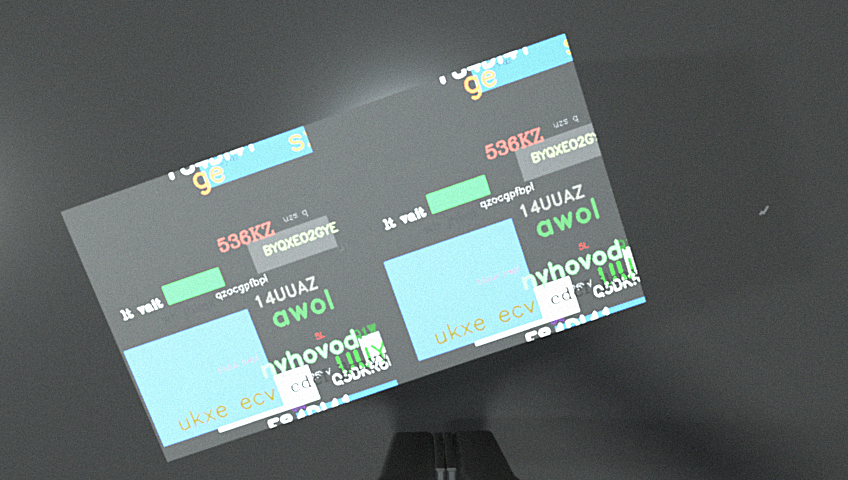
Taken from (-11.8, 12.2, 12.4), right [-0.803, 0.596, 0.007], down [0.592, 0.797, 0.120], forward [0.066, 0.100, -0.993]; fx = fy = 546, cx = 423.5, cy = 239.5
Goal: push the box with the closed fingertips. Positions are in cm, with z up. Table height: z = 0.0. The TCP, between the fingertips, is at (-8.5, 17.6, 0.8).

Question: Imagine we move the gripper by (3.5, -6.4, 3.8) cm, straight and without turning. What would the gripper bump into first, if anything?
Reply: The box

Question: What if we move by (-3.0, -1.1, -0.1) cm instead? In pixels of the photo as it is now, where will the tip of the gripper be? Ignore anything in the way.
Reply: (522, 339)
